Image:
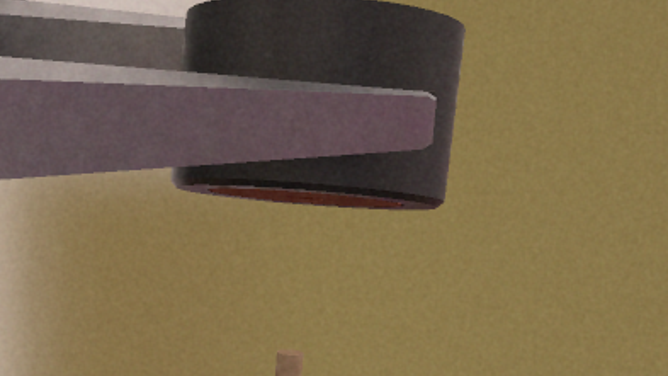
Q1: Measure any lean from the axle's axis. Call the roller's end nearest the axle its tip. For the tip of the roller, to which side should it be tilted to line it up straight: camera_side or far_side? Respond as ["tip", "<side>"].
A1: ["tip", "far_side"]

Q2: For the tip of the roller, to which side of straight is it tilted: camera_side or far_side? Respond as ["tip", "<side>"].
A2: ["tip", "camera_side"]

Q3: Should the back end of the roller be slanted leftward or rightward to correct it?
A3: It should be slanted leftward.

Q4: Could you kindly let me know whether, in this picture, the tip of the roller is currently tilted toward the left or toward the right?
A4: The tip is tilted toward the left.

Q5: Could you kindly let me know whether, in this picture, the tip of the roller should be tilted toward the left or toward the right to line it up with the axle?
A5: The tip should be tilted toward the right.

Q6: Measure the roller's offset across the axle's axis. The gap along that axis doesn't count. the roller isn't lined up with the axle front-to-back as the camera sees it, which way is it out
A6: back, away from the camera

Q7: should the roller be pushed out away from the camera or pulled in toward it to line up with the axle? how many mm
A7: pulled in toward the camera, 6.4 mm

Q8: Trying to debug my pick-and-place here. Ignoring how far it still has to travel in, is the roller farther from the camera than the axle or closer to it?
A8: Farther
